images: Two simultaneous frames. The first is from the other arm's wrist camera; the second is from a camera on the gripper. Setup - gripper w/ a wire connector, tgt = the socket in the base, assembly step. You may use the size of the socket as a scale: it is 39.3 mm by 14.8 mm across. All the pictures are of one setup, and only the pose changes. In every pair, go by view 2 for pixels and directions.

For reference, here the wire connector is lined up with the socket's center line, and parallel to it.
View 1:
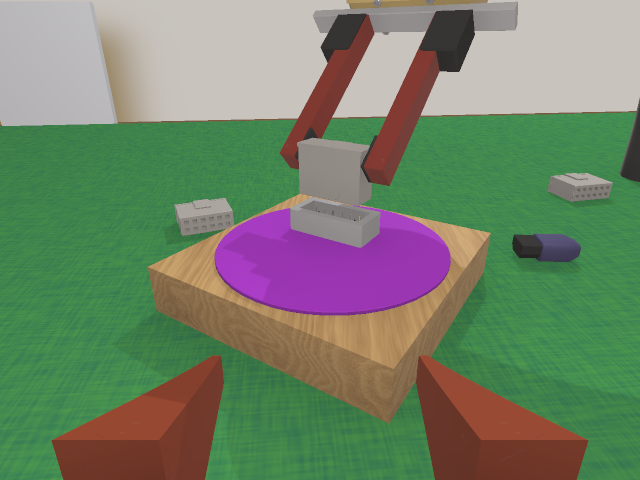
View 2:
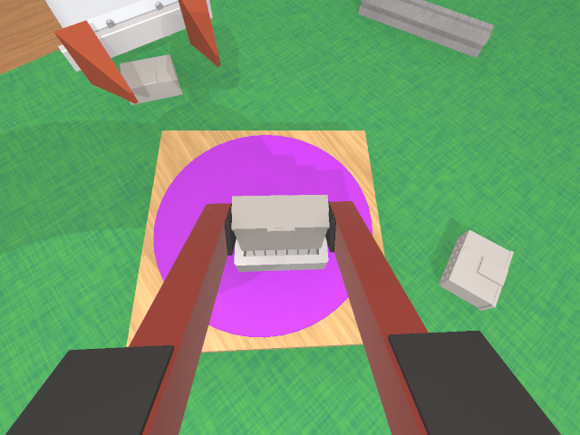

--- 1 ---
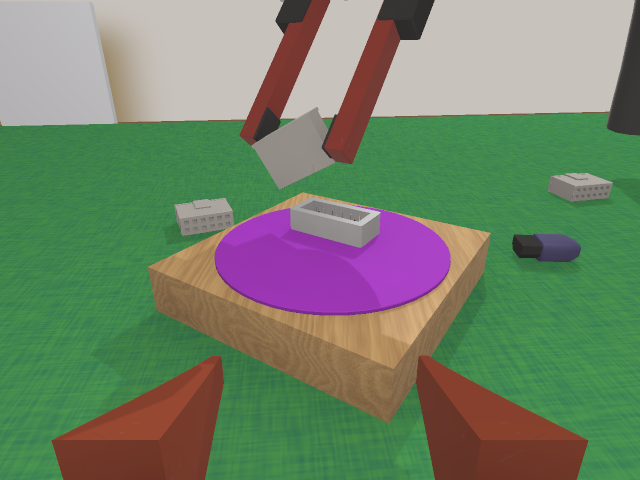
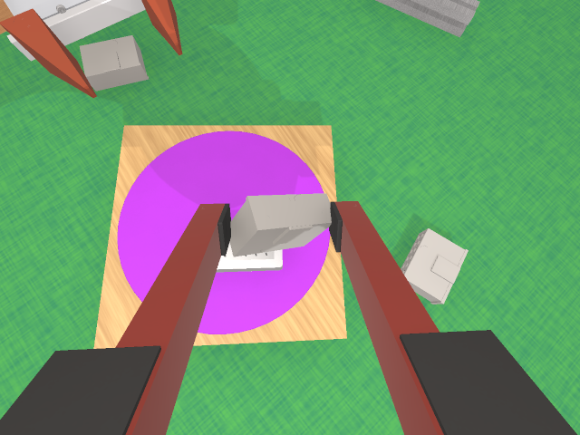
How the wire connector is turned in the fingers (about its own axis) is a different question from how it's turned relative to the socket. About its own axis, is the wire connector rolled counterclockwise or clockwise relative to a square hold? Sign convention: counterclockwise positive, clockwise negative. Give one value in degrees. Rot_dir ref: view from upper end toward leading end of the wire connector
18

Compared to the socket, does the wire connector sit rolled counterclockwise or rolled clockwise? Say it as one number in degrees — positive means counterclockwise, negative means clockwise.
15

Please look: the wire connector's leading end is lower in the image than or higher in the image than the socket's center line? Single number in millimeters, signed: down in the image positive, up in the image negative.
-0.8

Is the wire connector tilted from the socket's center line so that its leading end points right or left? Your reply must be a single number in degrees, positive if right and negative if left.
-26

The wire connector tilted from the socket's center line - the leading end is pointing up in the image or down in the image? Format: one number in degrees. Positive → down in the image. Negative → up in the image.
13

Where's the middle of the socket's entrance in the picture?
(238, 246)

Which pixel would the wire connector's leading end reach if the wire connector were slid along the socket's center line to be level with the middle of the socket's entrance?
(268, 245)

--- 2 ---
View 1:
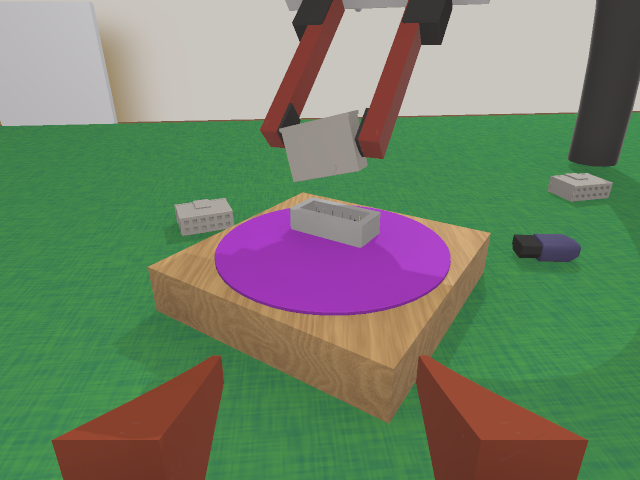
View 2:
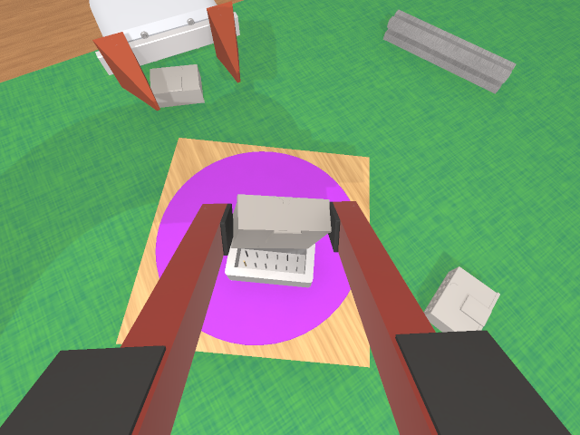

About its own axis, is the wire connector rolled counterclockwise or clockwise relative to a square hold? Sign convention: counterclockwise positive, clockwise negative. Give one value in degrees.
3

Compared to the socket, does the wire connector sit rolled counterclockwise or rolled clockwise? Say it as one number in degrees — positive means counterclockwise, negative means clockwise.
11

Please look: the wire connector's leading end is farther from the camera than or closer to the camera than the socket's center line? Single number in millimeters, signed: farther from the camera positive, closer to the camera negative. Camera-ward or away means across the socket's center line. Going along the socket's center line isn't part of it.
5.1

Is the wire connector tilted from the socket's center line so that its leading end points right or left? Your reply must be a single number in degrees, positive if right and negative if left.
-15

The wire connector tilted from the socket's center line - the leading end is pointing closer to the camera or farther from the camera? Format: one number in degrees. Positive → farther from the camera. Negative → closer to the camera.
5

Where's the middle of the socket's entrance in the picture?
(271, 257)

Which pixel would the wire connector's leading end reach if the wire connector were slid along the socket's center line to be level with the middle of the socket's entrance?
(271, 249)

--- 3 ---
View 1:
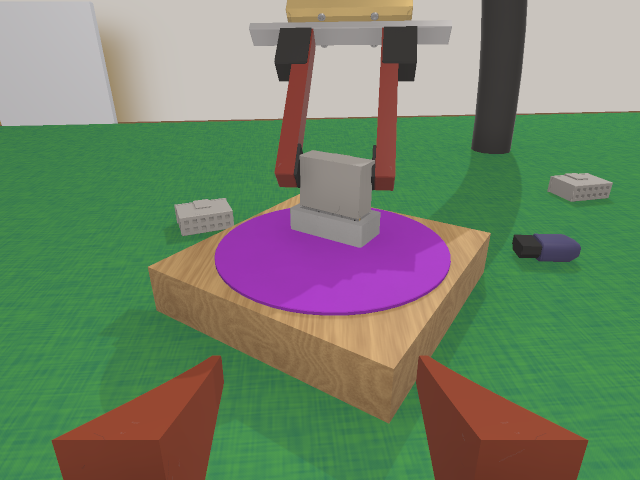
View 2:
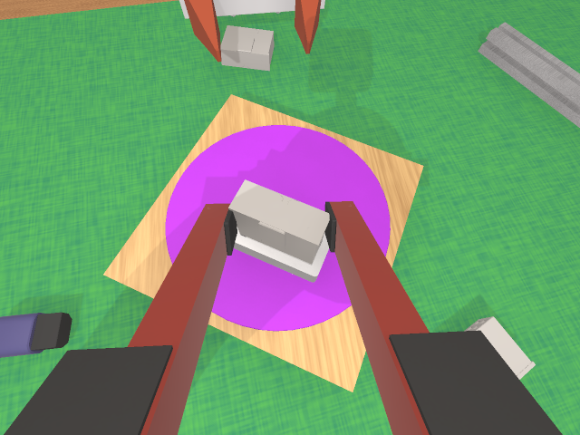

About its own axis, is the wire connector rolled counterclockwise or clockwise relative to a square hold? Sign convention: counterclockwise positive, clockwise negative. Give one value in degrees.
-26

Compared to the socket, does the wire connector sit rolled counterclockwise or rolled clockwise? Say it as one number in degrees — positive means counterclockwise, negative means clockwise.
0

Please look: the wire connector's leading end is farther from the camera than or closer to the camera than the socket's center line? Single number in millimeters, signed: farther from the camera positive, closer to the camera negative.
-0.1

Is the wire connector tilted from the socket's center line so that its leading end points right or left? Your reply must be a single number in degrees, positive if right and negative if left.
0

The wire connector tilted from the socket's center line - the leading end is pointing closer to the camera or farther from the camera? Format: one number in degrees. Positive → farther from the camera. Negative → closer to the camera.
0

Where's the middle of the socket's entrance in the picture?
(281, 237)

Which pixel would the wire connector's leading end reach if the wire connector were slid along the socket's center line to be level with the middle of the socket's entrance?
(281, 237)

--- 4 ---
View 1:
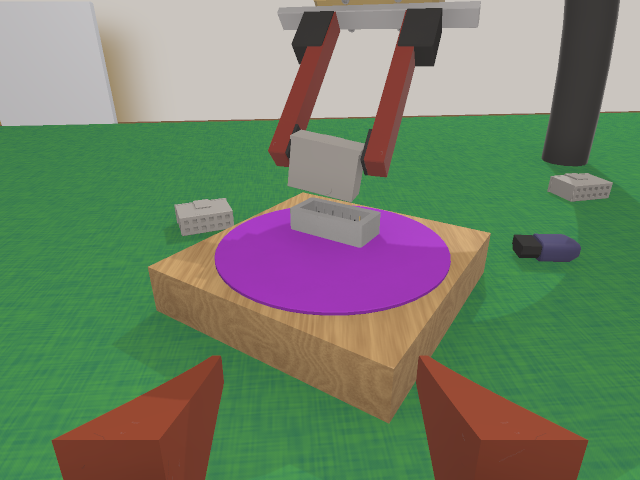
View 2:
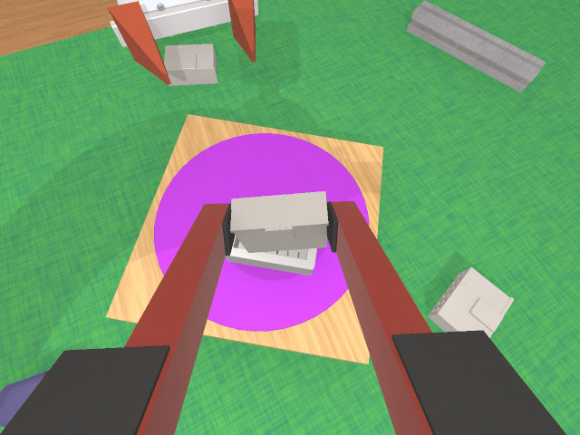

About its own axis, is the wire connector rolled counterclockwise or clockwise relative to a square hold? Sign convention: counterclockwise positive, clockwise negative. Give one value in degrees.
0

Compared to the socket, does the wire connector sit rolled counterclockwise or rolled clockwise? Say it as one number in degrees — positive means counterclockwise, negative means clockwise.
12

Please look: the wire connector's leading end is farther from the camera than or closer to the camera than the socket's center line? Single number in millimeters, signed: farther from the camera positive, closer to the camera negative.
-2.0

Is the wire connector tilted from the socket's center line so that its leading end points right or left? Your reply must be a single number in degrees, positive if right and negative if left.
8

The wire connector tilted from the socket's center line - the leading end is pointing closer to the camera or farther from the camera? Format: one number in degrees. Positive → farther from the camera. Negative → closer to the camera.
-1

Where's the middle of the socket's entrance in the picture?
(272, 240)

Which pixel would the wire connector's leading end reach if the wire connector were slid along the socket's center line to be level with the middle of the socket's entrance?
(287, 243)
